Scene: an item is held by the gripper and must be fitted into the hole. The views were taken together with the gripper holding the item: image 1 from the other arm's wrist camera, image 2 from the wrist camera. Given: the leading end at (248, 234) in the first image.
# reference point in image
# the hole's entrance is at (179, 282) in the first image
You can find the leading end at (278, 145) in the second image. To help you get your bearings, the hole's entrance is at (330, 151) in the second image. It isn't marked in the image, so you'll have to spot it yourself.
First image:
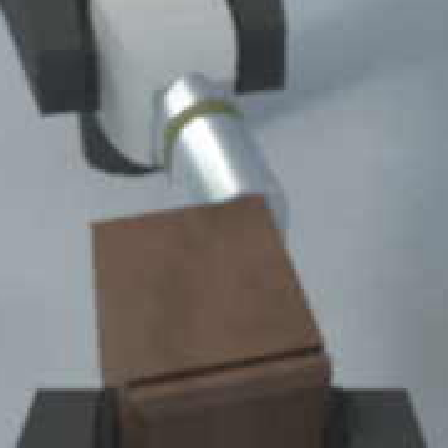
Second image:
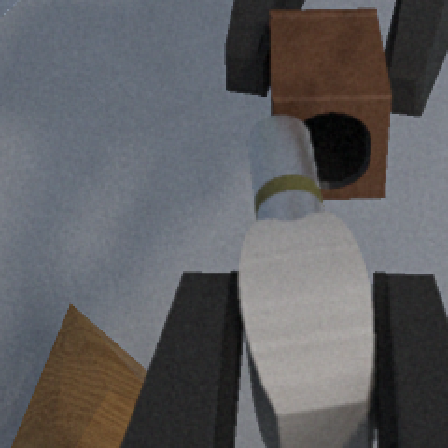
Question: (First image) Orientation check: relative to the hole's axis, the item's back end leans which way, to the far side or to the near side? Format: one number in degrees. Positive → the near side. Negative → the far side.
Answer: 1.2

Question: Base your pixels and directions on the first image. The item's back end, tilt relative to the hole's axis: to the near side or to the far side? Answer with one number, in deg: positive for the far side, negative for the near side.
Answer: -1.2

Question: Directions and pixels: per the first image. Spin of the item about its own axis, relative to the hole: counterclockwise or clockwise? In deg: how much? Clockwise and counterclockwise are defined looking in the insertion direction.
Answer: Counterclockwise, 3.6°

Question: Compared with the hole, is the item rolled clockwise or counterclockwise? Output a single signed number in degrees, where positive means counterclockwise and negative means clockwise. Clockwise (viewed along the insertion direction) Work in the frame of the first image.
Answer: 3.6

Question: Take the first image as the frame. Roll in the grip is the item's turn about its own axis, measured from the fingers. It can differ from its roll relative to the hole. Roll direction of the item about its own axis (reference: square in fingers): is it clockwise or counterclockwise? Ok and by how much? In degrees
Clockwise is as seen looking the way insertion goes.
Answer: Counterclockwise, 3.6°

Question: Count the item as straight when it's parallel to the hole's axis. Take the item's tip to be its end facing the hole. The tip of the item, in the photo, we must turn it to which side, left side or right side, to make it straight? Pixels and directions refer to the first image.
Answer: left

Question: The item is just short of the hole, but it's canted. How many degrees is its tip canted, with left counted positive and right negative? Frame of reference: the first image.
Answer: -4.8°

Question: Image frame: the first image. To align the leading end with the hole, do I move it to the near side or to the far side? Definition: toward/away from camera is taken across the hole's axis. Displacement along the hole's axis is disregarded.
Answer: Far side
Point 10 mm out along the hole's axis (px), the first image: (160, 217)
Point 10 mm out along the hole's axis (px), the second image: (334, 199)
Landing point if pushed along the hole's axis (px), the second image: (278, 137)
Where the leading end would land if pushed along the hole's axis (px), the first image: (253, 246)

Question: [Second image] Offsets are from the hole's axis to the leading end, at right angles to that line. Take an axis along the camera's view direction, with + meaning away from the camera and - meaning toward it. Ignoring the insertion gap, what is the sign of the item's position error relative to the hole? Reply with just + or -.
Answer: -

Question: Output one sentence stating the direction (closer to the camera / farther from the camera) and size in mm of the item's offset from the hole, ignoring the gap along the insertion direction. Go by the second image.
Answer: The item is 3.6 mm closer to the camera.

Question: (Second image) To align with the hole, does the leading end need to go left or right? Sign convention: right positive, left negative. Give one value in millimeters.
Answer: 7.7
